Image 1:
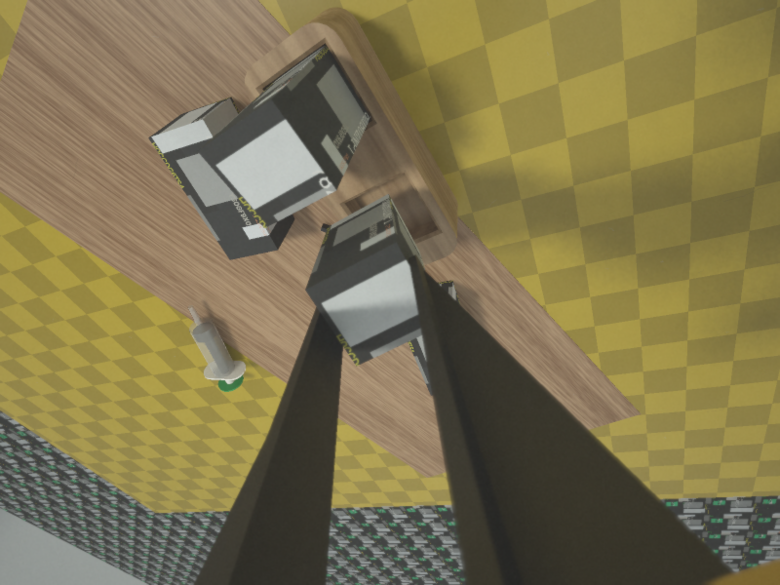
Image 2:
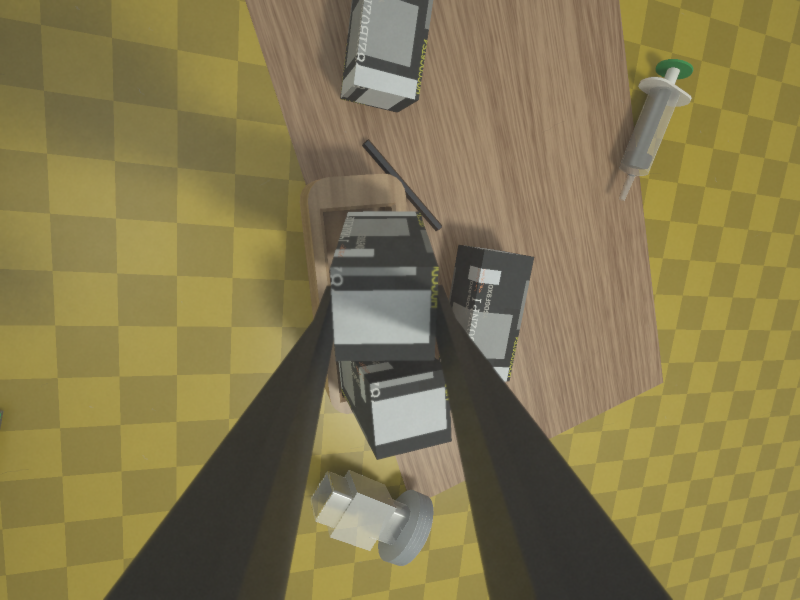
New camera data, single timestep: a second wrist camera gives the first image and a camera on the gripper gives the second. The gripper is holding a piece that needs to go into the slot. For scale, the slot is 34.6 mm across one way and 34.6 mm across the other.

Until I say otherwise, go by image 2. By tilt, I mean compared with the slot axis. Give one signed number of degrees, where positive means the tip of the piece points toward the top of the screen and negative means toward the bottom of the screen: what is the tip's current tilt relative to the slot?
16
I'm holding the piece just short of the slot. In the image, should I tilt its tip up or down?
Down
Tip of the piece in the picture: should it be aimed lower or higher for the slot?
lower
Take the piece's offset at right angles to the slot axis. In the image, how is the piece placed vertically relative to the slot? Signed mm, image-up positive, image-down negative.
+3 mm
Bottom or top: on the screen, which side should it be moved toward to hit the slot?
bottom
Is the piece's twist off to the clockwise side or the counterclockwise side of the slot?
clockwise
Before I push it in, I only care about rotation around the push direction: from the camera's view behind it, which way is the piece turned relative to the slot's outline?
Clockwise
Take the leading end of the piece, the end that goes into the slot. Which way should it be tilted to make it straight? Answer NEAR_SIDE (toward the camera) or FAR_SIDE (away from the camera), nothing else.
NEAR_SIDE
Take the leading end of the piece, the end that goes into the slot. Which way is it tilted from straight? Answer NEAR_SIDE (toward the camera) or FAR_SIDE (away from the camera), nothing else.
FAR_SIDE
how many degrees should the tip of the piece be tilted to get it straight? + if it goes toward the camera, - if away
+12°
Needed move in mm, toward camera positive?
7 mm
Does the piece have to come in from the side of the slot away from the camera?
Yes
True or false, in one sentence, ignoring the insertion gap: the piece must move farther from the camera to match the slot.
False, it must not move farther from the camera.
